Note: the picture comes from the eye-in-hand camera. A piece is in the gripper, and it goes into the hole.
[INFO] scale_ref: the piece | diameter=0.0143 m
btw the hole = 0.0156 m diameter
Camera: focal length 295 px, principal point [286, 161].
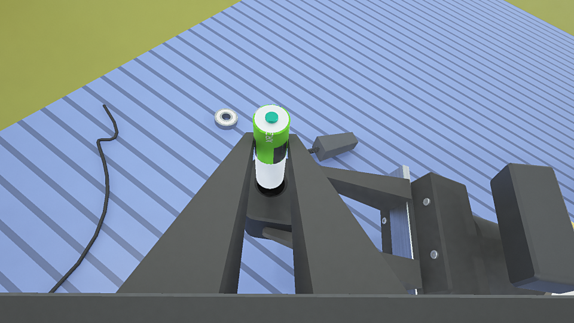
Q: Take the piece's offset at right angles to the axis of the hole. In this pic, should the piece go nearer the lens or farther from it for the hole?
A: Farther
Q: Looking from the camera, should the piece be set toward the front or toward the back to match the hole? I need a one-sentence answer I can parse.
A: It should be set toward the back.
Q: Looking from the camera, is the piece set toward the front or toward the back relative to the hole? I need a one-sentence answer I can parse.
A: It is set toward the front.
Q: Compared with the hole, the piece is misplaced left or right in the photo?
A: Left
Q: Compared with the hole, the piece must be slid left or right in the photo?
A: Right
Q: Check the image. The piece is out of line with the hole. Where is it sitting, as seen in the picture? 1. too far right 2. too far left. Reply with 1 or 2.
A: 2
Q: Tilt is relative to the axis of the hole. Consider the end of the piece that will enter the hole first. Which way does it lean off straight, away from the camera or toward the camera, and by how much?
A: Away from the camera, 3°
